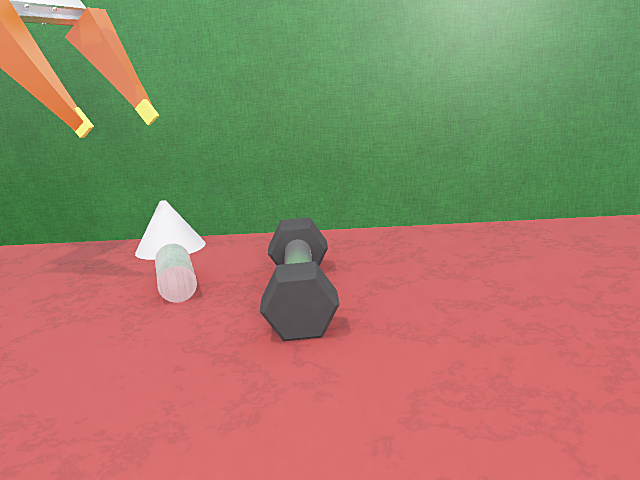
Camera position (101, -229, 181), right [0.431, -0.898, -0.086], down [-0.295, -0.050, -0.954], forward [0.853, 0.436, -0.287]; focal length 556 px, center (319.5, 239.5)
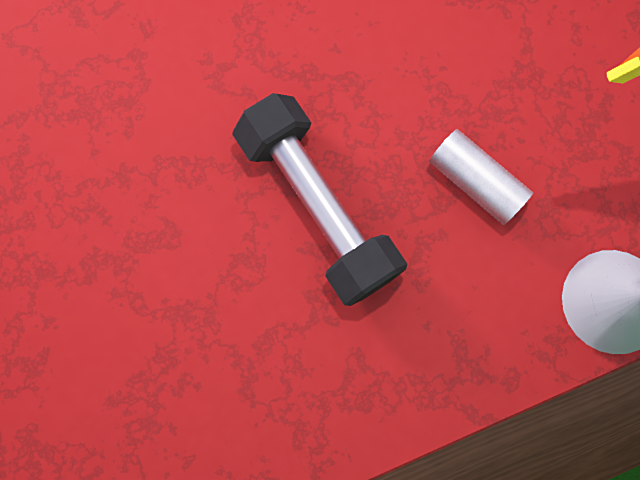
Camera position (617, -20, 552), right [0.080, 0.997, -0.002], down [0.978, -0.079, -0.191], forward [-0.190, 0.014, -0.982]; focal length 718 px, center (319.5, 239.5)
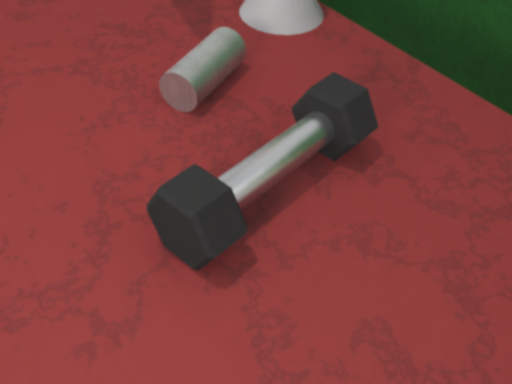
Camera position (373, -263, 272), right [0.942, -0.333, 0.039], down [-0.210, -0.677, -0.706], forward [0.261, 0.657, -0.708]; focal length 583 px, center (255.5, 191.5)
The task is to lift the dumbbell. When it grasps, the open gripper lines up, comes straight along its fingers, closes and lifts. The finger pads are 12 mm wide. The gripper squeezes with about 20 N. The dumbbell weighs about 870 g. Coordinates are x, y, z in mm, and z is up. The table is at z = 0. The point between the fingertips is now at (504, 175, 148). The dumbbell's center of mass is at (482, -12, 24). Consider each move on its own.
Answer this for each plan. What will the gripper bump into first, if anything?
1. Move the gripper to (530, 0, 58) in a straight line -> Nothing
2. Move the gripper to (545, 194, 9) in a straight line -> The cone
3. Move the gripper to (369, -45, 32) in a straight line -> The dumbbell
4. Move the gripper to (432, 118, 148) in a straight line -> Nothing
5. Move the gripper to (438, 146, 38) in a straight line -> Nothing
